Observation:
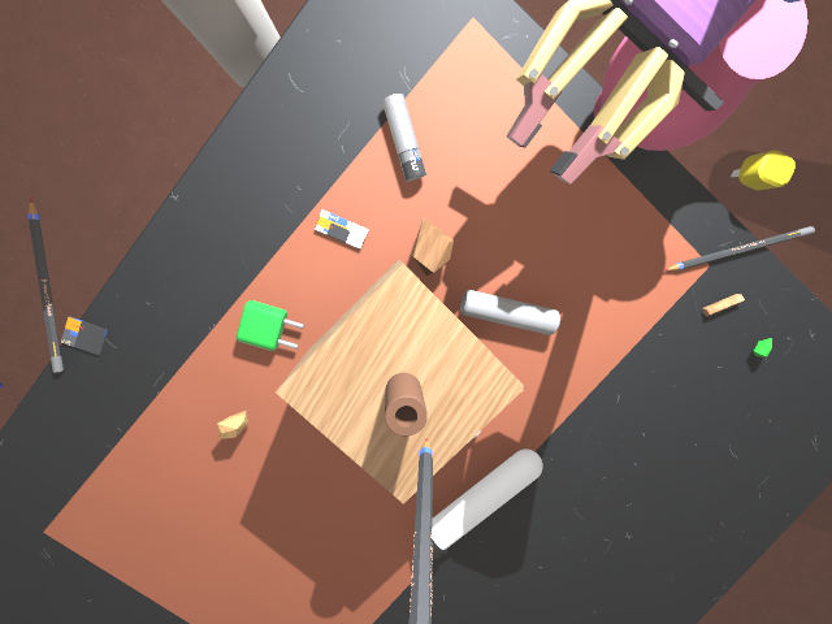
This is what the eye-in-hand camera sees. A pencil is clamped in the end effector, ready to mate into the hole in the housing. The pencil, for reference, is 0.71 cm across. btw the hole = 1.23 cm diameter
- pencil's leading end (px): (426, 439)
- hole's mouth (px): (406, 416)
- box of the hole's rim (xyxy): [394, 405, 417, 427]
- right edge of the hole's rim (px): (417, 414)
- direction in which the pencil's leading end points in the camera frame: [0.05, -0.25, 0.97]
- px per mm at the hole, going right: 1.9
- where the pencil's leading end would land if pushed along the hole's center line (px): (426, 437)
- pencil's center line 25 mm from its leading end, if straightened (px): (431, 464)
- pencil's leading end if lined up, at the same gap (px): (406, 417)
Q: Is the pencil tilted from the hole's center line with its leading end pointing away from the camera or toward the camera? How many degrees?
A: 4° toward
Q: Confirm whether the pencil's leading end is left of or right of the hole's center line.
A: right
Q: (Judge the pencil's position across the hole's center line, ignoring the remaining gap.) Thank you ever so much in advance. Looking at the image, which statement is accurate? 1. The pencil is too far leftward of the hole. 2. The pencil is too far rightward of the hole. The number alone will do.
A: 2
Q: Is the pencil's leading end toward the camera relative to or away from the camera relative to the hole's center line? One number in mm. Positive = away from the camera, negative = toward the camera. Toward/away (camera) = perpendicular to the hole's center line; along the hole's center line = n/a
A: 14.1
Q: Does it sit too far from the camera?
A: Yes.
